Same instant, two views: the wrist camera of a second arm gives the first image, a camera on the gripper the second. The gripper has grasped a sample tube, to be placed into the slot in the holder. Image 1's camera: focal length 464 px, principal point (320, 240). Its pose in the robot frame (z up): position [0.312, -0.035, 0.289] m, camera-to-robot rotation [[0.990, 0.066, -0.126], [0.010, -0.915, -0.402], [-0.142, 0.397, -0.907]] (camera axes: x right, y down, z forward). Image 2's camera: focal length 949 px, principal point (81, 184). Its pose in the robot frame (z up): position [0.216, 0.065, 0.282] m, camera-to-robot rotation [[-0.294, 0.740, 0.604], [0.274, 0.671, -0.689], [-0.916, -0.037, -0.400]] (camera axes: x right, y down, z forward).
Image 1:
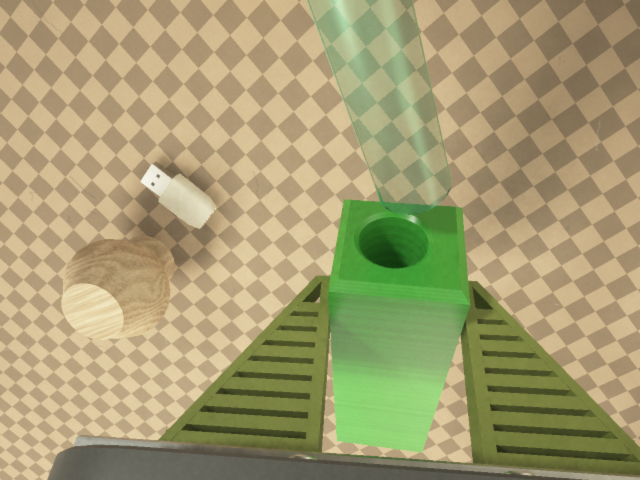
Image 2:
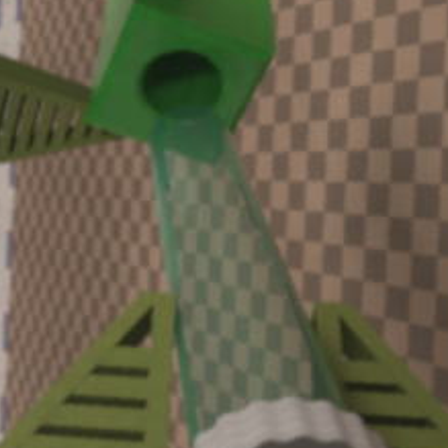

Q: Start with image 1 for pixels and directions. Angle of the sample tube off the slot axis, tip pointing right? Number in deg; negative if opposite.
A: 18
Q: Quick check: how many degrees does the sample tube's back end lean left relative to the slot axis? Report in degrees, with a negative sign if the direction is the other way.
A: 18
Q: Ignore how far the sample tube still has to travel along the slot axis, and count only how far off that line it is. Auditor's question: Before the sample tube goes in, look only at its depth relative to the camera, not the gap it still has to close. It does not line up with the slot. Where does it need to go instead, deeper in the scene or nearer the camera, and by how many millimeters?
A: Nearer the camera, 3.9 mm
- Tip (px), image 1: (415, 191)
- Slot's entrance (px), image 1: (393, 238)
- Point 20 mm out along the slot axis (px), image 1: (399, 174)
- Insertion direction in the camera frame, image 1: [0.05, 0.68, 0.73]
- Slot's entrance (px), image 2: (181, 88)
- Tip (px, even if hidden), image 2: (189, 141)
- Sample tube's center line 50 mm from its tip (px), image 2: (216, 240)
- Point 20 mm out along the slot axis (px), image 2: (178, 142)
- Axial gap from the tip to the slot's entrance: 0.0123 m
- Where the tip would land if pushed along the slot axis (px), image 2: (190, 109)
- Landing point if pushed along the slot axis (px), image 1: (410, 228)
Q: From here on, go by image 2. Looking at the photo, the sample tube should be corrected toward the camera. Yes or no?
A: Yes
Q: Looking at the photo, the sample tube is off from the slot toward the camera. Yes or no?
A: No
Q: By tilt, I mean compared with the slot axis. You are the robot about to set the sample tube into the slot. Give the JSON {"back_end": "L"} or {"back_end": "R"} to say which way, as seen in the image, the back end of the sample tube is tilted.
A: {"back_end": "R"}
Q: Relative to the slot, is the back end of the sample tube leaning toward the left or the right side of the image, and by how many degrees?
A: Toward the right side, 5 degrees
